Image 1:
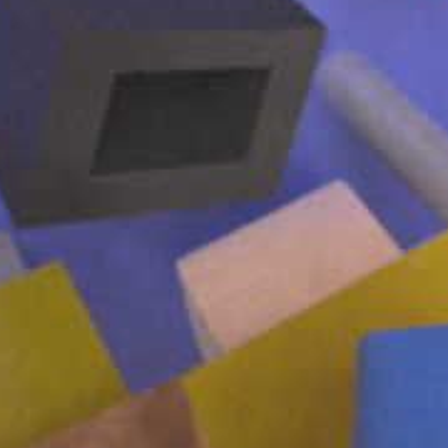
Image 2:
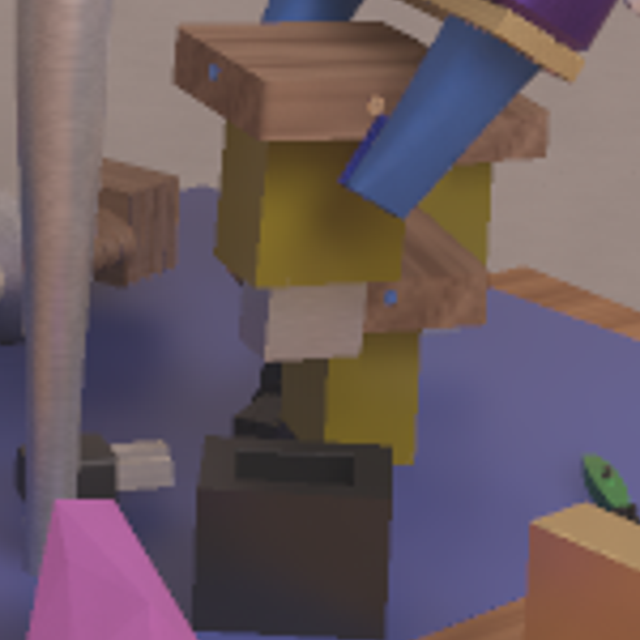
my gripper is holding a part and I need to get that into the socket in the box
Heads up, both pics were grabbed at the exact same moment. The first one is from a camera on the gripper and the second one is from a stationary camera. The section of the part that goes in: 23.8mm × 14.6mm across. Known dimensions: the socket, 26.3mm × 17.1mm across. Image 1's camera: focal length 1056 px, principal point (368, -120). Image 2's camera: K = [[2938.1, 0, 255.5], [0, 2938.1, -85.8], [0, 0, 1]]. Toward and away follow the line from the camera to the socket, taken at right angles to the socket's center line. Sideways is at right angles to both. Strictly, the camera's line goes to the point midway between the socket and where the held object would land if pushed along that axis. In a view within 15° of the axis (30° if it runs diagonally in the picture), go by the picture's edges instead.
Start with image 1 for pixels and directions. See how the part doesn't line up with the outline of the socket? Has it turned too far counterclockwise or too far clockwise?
counterclockwise

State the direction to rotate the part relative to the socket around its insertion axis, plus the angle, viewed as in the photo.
clockwise, 26°

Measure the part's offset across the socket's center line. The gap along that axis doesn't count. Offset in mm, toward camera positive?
-2.4 mm

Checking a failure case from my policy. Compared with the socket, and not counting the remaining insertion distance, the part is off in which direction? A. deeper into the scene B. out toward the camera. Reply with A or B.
A

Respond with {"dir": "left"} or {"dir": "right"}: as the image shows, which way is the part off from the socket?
{"dir": "left"}

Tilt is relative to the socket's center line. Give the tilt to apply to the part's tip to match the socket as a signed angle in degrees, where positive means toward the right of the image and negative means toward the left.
-3°

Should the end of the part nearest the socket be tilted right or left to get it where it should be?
left

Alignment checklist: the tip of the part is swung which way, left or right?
right
